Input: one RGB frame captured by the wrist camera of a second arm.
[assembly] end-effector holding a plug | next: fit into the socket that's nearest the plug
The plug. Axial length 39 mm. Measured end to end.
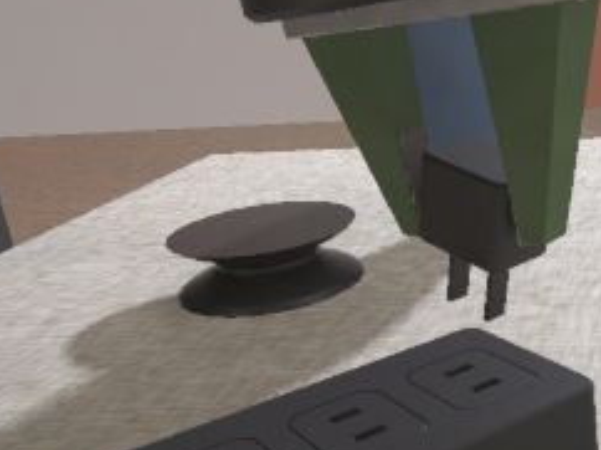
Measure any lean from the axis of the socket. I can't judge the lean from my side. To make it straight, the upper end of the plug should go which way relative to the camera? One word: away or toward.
away
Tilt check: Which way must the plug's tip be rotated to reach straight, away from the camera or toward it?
The tip must be rotated 7.7° toward the camera.
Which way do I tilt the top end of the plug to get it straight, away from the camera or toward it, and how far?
Away from the camera, 7.7 degrees
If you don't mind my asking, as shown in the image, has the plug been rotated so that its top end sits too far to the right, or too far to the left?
Its top end sits 10.3° too far to the right.
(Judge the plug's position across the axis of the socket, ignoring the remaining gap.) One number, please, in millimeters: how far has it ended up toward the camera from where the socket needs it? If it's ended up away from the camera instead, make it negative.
+3.2 mm
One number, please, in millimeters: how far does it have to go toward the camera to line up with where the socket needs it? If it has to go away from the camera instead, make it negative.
-3.2 mm
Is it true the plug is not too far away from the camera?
Yes
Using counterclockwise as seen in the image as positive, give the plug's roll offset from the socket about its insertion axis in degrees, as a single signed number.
11.6
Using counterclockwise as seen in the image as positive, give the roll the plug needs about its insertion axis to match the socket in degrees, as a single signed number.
-11.6
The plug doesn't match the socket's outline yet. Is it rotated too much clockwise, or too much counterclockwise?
It's rotated too much counterclockwise.
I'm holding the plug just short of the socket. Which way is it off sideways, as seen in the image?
Right.
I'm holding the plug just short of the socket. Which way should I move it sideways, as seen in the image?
Left.
